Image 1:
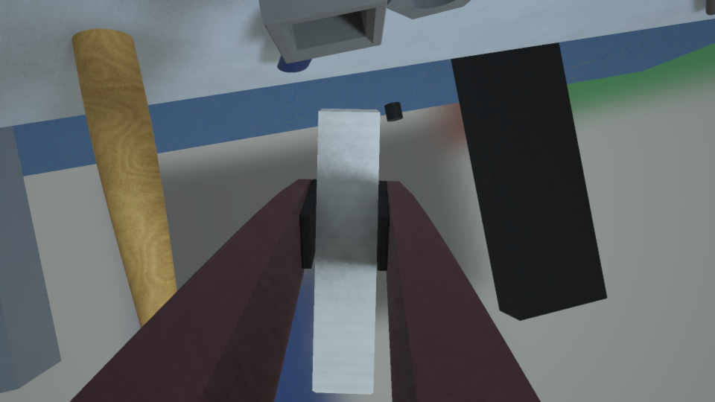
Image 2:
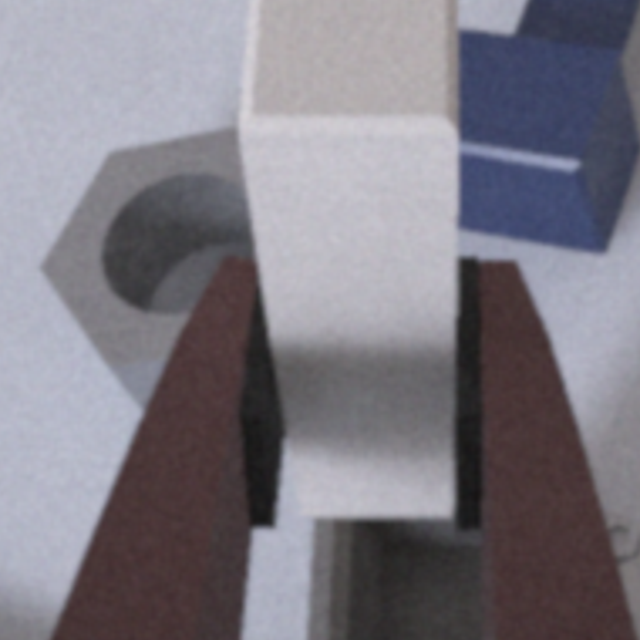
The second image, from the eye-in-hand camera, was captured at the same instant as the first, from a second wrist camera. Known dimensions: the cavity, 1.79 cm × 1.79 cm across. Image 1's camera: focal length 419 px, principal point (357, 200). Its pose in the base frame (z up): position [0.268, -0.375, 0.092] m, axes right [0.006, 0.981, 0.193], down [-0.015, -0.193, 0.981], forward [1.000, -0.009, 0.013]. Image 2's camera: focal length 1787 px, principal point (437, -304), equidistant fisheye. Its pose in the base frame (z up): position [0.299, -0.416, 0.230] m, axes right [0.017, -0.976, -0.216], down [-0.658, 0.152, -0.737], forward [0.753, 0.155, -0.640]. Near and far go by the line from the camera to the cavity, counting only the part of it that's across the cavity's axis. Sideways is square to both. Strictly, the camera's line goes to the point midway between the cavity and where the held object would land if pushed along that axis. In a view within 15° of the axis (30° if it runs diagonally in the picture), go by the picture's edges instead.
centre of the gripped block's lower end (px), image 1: (350, 114)
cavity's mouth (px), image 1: (330, 36)
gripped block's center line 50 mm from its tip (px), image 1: (346, 312)
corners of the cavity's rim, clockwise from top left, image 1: (286, 28), (368, 12), (367, 42), (298, 56)
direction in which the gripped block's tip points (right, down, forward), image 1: [0.02, -1.00, -0.01]
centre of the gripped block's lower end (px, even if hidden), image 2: (377, 454)
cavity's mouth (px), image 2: (428, 574)
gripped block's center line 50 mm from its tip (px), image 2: (359, 182)
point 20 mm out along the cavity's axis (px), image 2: (382, 503)
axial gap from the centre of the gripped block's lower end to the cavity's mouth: 18 mm
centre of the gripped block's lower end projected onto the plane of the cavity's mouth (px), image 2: (418, 519)
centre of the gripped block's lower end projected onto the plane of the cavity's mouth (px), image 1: (337, 45)

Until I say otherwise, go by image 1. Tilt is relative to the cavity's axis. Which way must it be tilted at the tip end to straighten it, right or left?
left

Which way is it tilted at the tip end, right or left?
right

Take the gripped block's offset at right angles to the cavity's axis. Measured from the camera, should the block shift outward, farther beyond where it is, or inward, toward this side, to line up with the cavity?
Inward

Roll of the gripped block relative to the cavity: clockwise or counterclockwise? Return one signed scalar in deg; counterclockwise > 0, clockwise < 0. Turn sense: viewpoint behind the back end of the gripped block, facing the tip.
+1.0

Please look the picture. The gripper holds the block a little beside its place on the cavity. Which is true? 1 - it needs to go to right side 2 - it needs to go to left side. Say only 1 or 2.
2

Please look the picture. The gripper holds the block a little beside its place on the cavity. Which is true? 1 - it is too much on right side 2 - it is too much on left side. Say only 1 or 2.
1

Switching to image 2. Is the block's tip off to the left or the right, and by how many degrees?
The left, 10.7°

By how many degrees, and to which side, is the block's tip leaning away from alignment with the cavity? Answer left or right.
10.7 degrees, left

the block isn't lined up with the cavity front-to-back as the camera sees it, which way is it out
back, away from the camera

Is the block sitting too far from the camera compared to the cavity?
Yes
